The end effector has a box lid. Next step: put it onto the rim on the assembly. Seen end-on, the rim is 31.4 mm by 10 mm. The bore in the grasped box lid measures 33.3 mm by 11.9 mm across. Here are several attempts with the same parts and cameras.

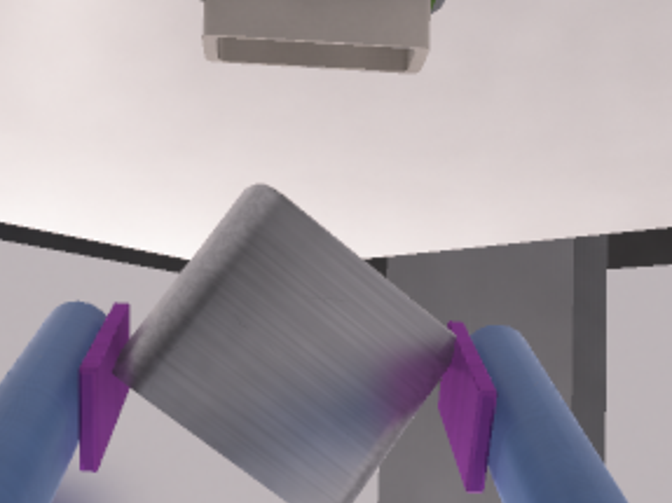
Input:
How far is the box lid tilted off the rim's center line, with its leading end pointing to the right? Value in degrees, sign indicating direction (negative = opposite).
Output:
33

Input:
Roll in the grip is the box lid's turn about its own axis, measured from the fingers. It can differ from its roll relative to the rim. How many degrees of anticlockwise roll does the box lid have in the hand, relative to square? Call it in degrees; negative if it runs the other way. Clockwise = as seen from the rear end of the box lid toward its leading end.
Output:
-16

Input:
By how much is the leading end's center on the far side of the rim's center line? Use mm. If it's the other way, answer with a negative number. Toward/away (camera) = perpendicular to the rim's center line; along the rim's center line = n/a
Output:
4.9

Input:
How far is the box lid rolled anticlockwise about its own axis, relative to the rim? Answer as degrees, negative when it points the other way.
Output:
-16

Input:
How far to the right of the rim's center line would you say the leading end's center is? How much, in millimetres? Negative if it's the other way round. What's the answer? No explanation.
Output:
7.1
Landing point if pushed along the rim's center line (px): [362, 69]
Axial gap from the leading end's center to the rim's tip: 29.2 mm

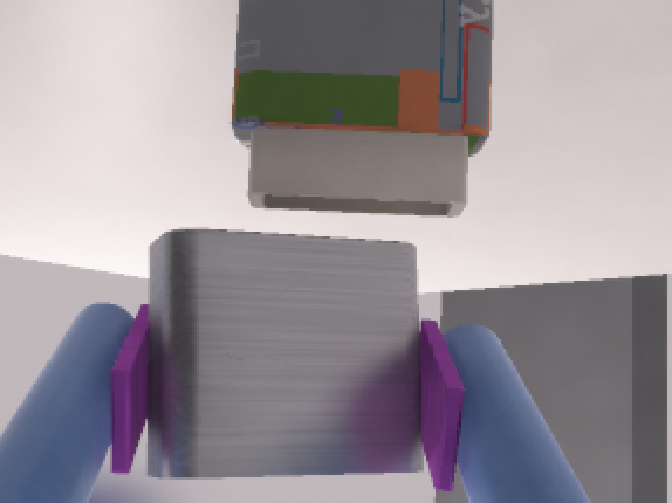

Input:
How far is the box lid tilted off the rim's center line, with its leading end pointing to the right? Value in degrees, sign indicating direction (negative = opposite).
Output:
-4

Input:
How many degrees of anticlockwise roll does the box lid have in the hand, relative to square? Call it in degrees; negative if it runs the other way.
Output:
-20

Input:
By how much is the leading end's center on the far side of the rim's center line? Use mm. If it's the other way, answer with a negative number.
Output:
-3.6

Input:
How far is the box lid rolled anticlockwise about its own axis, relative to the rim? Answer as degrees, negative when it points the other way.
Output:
-23

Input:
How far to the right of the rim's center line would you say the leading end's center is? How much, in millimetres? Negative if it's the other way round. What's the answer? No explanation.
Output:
-9.9
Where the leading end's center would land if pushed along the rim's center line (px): [287, 196]
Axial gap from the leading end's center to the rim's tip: 7.2 mm

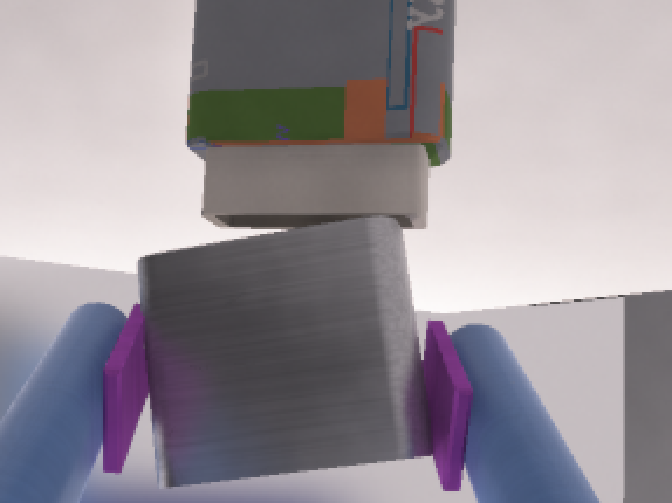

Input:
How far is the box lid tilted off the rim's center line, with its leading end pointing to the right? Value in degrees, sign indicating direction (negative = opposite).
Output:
-10

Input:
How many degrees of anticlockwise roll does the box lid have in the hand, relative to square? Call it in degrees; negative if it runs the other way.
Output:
14

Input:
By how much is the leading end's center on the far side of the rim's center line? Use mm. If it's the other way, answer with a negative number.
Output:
0.5

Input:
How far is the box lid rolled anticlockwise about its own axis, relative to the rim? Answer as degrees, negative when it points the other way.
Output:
-1

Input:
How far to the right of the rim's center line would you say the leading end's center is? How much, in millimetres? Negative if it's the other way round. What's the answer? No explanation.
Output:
-6.1
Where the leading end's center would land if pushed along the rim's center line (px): [271, 220]
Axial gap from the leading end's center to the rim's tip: 3.7 mm

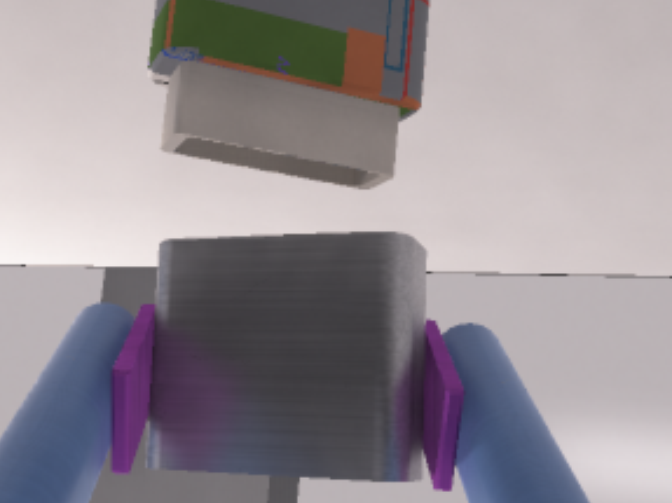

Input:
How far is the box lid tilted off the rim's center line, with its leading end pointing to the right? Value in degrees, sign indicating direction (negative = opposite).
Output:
-3

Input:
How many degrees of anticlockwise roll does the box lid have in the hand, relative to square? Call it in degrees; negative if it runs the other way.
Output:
21

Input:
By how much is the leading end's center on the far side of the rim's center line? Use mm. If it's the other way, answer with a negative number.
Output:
6.7

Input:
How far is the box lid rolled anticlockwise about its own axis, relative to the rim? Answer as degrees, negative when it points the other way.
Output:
40

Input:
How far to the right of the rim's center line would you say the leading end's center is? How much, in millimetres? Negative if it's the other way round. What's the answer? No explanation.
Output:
3.0
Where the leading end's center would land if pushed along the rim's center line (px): [298, 178]
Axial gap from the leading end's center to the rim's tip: 10.0 mm

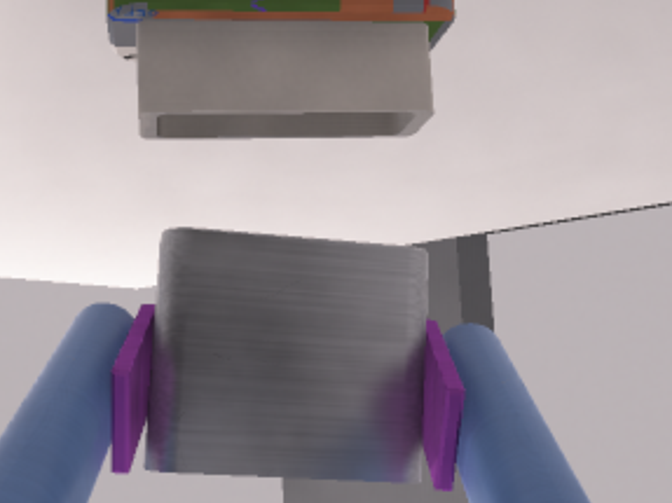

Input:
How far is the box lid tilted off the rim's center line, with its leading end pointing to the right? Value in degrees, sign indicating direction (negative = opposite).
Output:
6

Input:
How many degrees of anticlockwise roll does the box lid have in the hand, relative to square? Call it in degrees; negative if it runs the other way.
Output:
-9

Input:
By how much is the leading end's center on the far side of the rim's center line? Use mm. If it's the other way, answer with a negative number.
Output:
32.3

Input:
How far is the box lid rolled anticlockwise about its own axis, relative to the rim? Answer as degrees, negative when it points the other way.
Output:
-2

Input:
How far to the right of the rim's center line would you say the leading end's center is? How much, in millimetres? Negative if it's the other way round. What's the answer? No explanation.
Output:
0.3
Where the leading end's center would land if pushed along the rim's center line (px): [290, 190]
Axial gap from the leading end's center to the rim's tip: 8.1 mm
